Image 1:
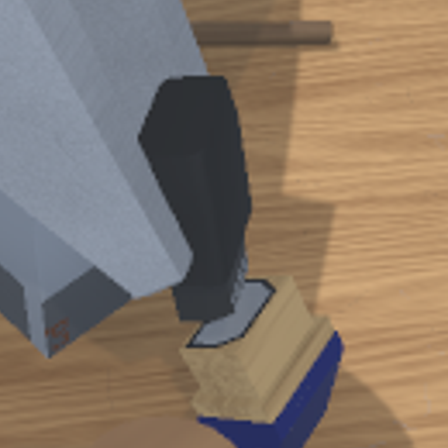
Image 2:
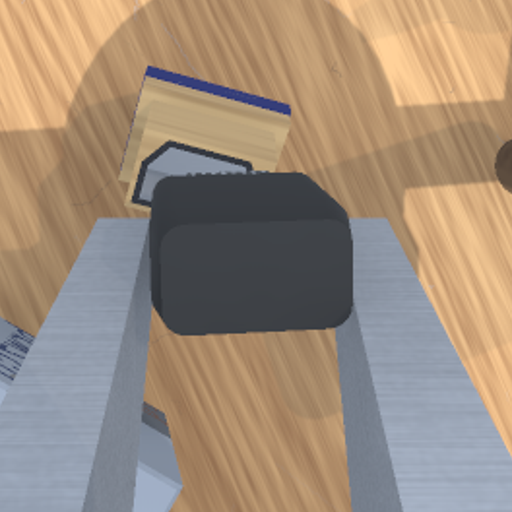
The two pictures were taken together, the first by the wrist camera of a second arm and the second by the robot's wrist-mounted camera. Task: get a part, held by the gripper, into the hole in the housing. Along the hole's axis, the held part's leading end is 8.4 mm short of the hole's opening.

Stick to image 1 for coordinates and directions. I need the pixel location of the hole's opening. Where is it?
[234, 313]

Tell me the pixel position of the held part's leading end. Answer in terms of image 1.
[216, 290]

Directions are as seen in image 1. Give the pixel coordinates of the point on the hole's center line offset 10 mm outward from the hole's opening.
[211, 268]

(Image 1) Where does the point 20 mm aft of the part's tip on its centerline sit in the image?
[196, 194]

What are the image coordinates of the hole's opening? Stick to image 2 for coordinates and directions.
[199, 184]

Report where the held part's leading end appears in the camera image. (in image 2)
[228, 204]

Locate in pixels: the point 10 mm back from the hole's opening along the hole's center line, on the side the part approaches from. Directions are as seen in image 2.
[195, 219]

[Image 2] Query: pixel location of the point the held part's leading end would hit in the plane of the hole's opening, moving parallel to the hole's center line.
[229, 176]

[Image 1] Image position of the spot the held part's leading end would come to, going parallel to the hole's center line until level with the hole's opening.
[236, 327]

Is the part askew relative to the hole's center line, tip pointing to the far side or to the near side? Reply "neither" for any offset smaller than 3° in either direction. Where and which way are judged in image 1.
far side

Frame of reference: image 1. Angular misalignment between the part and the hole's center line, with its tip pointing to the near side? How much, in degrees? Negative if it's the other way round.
-13.9

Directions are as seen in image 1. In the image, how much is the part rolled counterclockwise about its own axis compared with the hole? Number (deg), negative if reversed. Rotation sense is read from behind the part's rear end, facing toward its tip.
+16.5

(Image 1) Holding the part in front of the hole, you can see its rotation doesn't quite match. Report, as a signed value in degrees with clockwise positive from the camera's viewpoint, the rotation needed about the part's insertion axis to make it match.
+16.5 degrees

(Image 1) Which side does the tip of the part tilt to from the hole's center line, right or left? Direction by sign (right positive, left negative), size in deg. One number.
-11.6

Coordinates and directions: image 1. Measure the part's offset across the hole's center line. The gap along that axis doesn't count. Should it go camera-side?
No.

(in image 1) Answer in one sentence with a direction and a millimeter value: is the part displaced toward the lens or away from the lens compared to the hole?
It is displaced 4 mm toward the lens.
